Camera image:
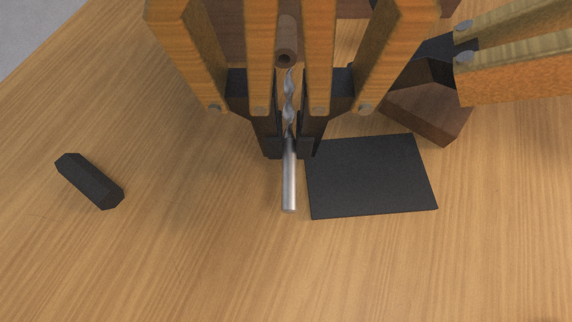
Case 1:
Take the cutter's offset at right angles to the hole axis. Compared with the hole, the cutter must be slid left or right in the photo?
Left
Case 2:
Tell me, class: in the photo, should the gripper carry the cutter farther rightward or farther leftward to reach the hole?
It should carry it farther leftward.
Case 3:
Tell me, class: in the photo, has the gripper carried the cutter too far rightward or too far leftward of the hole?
It has carried it too far rightward.
